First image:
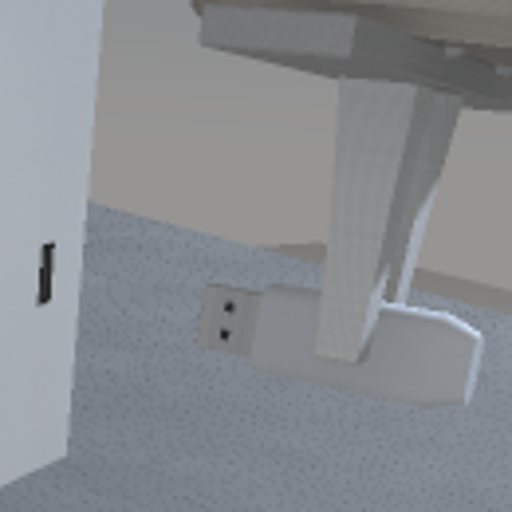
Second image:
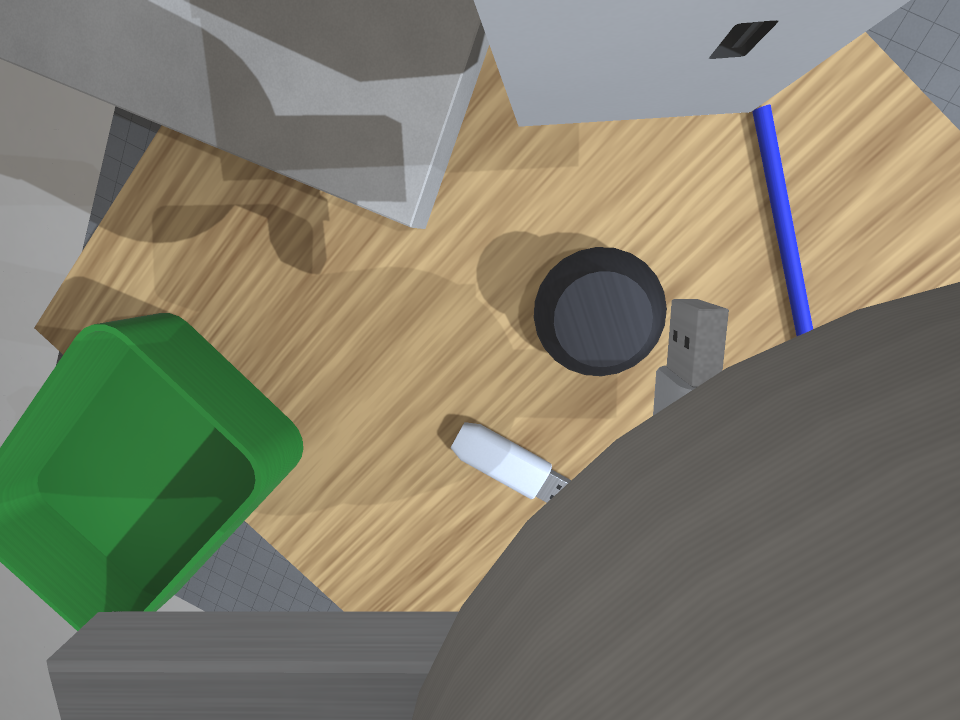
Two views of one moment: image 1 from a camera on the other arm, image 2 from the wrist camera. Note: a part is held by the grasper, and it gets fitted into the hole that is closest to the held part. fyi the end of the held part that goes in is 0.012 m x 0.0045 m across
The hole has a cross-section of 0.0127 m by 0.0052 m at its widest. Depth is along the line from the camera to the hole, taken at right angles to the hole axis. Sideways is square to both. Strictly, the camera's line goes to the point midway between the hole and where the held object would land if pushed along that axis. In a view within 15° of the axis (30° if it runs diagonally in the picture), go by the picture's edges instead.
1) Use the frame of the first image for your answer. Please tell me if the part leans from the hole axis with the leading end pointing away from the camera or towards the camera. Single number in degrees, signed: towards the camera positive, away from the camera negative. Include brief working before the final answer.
If it were straight, the part would be seen about 68° from end-on
It's seen about 67° from end-on
Its rear end leans 68 - 67 = 1° towards the camera, so its leading end points away from the camera
Answer: -1
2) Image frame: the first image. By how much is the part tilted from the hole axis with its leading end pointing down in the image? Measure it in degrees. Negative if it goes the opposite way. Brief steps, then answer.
Leading end at (204, 314)
50 mm back along its center line: (468, 368)
If it were straight, that would be at (470, 361)
The difference has a component of 6.9 px down in the image
At about 5.8 px/mm, that's 6.9 / 5.8 = 1.2 mm
Its rear end leans asin(1.2 / 50) = 1° that way, so its leading end points up in the image
Answer: -1
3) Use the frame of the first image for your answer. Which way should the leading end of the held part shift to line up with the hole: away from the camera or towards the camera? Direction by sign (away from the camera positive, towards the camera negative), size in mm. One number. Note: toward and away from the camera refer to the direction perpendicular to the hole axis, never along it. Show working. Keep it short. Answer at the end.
The first image: leading end at (204, 314), hole at (46, 274)
The second image: leading end at (698, 303), hole at (740, 41)
Let g be the gap along the axis, d the offset away from the first image's camera, and s the offset downward in the first image
s ≈ 2.6 mm
In the first image it looks 31.0 mm out along the axis: 0.88 g + 0.47 d = 31.0
In the second image it looks -3.1 mm across the axis (right is positive): 0.87 d - 0.49 s = -3.1
Solving: g = 36.3 mm, d = -2.1 mm
Answer: 2.1
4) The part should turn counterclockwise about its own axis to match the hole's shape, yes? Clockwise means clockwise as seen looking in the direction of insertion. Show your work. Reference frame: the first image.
Across its leading end, its midline runs from (198, 345) to (209, 283)
Matched to the hole, that would run from (200, 345) to (208, 284)
So it's rolled about 7° clockwise
Answer: yes
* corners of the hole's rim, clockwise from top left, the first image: (42, 244), (54, 241), (49, 303), (37, 307)
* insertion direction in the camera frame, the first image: [-0.83, -0.21, 0.52]
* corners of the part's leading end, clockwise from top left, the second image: (671, 298), (698, 298), (729, 308), (698, 309)
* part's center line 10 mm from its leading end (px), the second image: (692, 365)
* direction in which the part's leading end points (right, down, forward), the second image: [-0.01, -0.97, -0.24]
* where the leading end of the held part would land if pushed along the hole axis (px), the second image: (715, 48)
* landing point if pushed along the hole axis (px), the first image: (38, 286)
